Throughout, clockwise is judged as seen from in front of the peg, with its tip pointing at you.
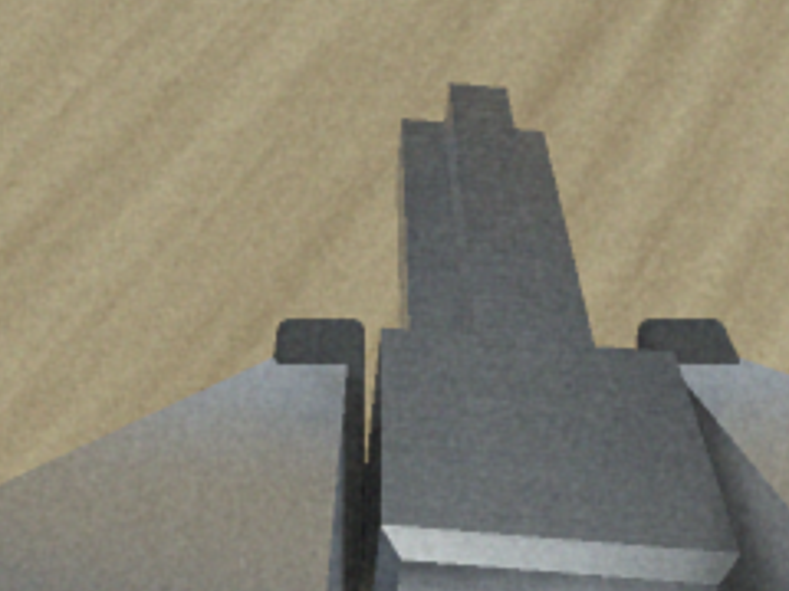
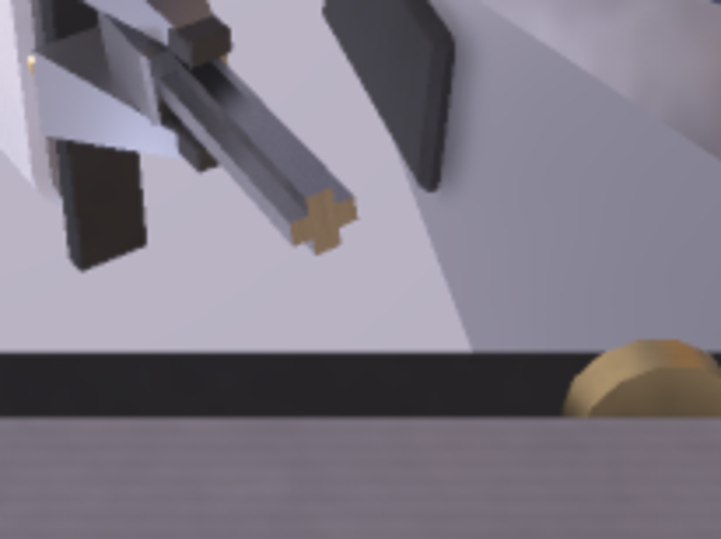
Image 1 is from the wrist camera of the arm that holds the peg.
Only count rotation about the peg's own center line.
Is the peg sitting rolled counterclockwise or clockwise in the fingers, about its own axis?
counterclockwise

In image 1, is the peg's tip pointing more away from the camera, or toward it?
away
